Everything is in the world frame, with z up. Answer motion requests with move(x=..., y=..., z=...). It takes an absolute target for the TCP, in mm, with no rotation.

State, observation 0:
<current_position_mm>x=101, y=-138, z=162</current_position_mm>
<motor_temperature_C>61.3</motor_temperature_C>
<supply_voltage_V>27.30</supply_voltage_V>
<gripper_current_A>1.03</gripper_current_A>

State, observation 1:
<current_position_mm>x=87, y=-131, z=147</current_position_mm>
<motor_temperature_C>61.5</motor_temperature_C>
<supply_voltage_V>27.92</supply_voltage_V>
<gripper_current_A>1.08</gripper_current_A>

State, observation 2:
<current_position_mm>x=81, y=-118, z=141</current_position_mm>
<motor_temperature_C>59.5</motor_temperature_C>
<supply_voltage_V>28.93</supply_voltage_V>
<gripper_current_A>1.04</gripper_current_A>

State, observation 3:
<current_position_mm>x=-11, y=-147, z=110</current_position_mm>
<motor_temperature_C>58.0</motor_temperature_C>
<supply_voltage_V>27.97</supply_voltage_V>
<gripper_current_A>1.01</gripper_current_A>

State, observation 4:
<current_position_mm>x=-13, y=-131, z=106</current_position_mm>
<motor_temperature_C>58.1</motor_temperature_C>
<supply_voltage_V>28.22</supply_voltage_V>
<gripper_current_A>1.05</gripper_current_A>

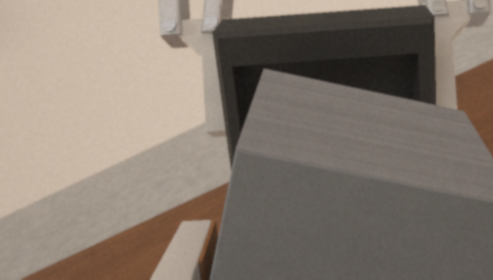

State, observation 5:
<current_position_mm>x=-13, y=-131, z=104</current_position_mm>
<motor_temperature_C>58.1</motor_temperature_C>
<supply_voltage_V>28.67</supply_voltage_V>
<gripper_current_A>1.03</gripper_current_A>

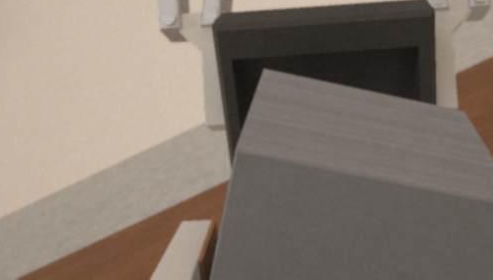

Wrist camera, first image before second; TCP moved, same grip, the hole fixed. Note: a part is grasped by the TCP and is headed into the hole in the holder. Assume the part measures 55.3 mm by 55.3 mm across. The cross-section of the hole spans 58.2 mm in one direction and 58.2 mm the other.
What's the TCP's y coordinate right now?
-131
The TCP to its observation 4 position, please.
move(x=-13, y=-131, z=106)
